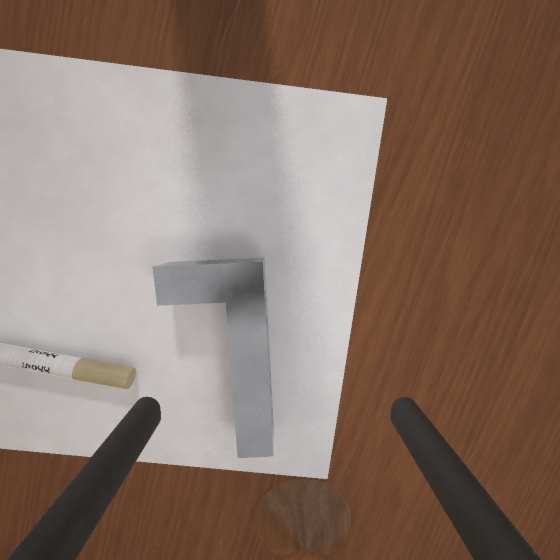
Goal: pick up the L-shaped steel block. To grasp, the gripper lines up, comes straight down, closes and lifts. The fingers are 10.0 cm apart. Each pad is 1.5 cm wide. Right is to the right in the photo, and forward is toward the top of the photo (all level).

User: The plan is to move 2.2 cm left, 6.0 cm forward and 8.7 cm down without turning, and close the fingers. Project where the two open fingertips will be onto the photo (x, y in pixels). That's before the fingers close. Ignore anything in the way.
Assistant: (170, 256) and (316, 257)

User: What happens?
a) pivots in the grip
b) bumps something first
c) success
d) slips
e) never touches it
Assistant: b

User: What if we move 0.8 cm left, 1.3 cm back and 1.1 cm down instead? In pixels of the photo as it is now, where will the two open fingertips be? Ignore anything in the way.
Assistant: (154, 424) and (364, 424)

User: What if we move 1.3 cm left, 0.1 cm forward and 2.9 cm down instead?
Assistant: (157, 378) and (346, 378)

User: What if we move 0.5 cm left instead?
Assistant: (149, 412) and (379, 412)

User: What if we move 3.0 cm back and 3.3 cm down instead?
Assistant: (186, 426) and (366, 426)

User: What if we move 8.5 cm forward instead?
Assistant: (147, 210) and (403, 212)

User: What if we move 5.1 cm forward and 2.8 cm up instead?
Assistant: (117, 315) and (432, 316)

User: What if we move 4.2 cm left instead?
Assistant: (63, 412) and (294, 412)
